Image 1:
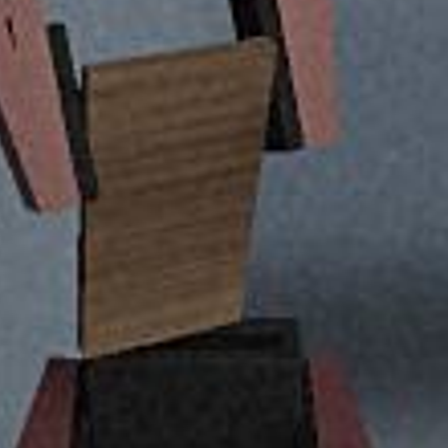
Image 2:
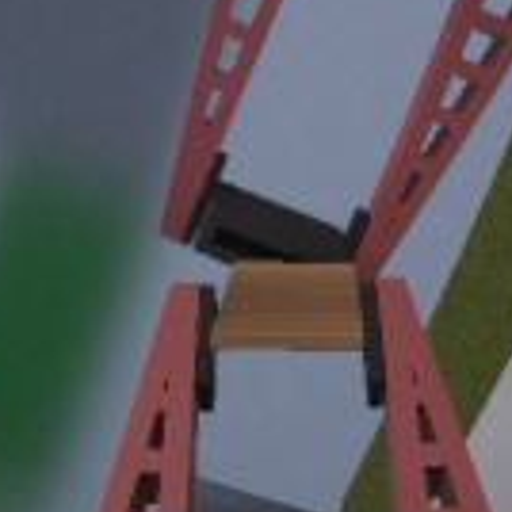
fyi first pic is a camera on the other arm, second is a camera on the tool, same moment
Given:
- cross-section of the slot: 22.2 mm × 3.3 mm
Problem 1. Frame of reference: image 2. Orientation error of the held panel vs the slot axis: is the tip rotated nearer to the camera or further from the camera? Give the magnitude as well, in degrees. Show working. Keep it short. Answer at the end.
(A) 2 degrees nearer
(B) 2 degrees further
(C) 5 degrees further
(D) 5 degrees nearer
Tip at x=293, y=268
30 mm back along its center line: x=289, y=317
If it were straight, that would be at x=298, y=332
The difference has a component of 14.7 px nearer to the camera
At about 6.01 px/mm, that's 14.7 / 6.01 = 2.4 mm
Its back end leans asin(2.4 / 30) = 5° that way, so its tip points further from the camera
=> C
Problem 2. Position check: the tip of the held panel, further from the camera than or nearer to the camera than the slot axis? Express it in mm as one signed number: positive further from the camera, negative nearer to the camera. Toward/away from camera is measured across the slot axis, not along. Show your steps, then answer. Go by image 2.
Image 2: tip at x=293, y=268, slot at x=272, y=258
Image 1: tip at x=160, y=334, slot at x=193, y=339
Let g be the gap along the axis, d the offset away from image 2's camera, and s the offset to the right in image 2
s ≈ 3.8 mm
In image 2 it looks 1.9 mm out along the axis: 0.32 g + 0.95 d - 0.03 s = 1.9
In image 1 it looks 0.6 mm out along the axis: 0.72 g + 0.63 d - 0.29 s = 0.6
Solving: g = 0.7 mm, d = 1.9 mm
=> 1.9
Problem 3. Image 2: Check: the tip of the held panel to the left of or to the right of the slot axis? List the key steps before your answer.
Tip at x=293, y=268, slot at x=272, y=258
Gap along the axis ≈ 0.7 mm
Pushed straight in, it lands at x=293, y=267
Its miss has a component of 21.5 px to the right
Scale that way ≈ 5.57 px/mm
Offset = 21.5 / 5.57 = 3.9 mm
=> right
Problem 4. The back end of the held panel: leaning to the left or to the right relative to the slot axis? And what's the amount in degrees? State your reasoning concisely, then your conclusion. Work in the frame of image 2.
Tip at x=293, y=268
30 mm back along its center line: x=289, y=317
If it were straight, that would be at x=298, y=332
The difference has a component of 8.1 px to the left
At about 6.65 px/mm, that's 8.1 / 6.65 = 1.2 mm
Its back end leans asin(1.2 / 30) = 2° that way, so its tip points to the right
=> left, 2 degrees
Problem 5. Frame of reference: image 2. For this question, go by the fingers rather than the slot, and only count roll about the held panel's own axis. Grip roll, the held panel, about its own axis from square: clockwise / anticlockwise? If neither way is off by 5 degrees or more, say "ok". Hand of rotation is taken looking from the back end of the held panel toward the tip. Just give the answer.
ok
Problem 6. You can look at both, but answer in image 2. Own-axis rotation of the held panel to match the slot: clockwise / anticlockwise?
clockwise
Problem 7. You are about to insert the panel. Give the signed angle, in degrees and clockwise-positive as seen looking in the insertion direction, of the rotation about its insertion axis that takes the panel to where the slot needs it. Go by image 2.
+23°
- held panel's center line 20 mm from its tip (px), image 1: x=169, y=217
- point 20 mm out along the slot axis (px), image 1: x=193, y=215
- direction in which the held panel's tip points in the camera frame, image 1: [-0.07, 0.87, 0.48]
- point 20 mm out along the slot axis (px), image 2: x=272, y=297
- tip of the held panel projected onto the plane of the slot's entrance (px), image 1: x=160, y=338
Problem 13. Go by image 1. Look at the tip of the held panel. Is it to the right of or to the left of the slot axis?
left
